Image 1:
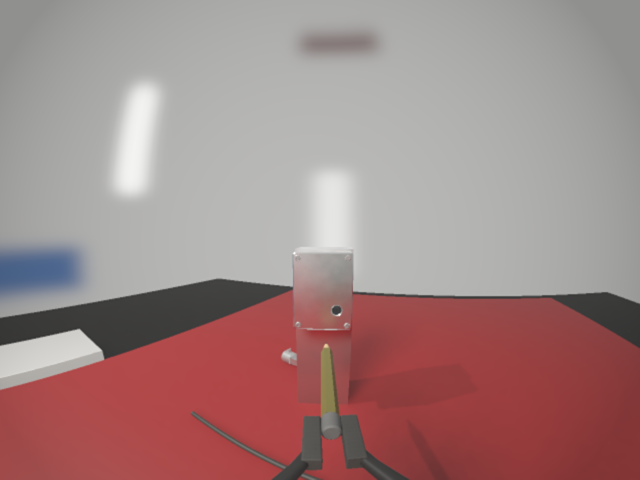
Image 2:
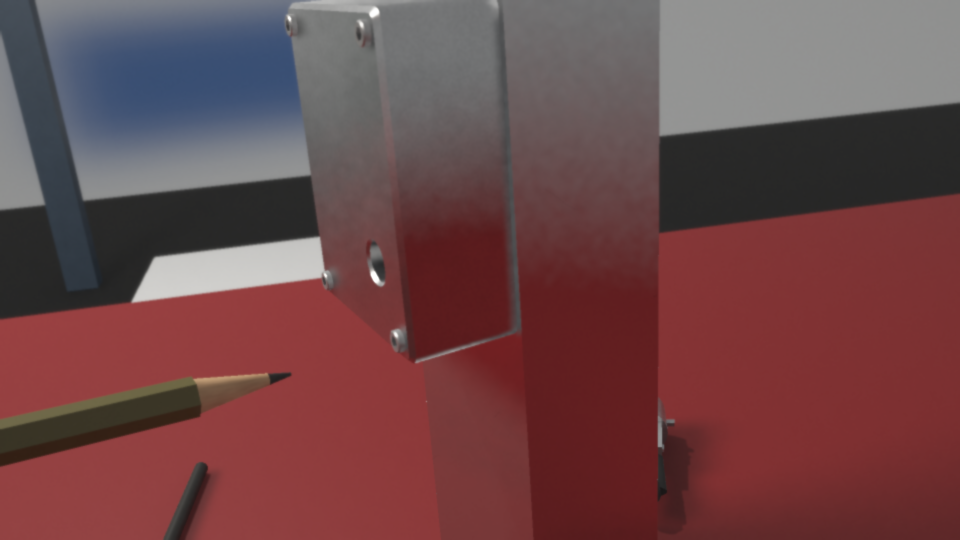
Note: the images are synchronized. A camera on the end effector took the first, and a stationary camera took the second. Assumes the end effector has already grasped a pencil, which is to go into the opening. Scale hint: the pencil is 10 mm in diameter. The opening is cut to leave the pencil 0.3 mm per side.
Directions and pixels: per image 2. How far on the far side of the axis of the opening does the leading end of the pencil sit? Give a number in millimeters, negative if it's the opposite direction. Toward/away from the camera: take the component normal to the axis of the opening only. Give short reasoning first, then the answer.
Image 2: leading end at (290, 374), opening at (375, 262)
Image 1: leading end at (326, 343), opening at (336, 310)
Let g be the gap along the axis, d the offset away from image 2's camera, and s the offset downward in image 2
s ≈ 21.7 mm
In image 2 it looks 27.6 mm out along the axis: 0.95 g + 0.32 d - 0.02 s = 27.6
In image 1 it looks -10.0 mm across the axis (right is positive): -0.92 d + 0.38 s = -10.0
Solving: g = 22.8 mm, d = 19.8 mm
=> 19.8

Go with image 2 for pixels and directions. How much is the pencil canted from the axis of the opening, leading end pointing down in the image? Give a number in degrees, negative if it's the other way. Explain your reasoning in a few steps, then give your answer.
Leading end at (290, 374)
50 mm back along its center line: (78, 424)
If it were straight, that would be at (80, 434)
The difference has a component of 10.8 px up in the image
At about 4.38 px/mm, that's 10.8 / 4.38 = 2.5 mm
Its rear end leans asin(2.5 / 50) = 3° that way, so its leading end points down in the image
=> 3

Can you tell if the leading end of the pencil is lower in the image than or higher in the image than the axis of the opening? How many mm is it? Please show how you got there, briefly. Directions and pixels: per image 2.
Leading end at (290, 374), opening at (375, 262)
Gap along the axis ≈ 22.8 mm
Pushed straight in, it lands at (373, 350)
Its miss has a component of 84.3 px down in the image
Scale that way ≈ 3.89 px/mm
Offset = 84.3 / 3.89 = 21.7 mm
=> Lower, 21.7 mm

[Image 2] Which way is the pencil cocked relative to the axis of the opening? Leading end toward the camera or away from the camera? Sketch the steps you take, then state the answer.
If it were straight, the pencil would be seen about 78° from end-on
It's seen about 73° from end-on
Its rear end leans 78 - 73 = 5° toward the camera, so its leading end points away from the camera
=> Away
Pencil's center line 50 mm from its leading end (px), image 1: (327, 363)
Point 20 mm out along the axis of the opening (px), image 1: (336, 316)
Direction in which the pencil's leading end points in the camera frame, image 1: [0.03, 0.05, 1.00]
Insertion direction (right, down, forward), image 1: [0.09, -0.03, 1.00]
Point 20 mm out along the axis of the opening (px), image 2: (297, 281)
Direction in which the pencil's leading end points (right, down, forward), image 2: [0.85, -0.17, 0.51]
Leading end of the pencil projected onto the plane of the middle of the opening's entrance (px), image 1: (327, 334)
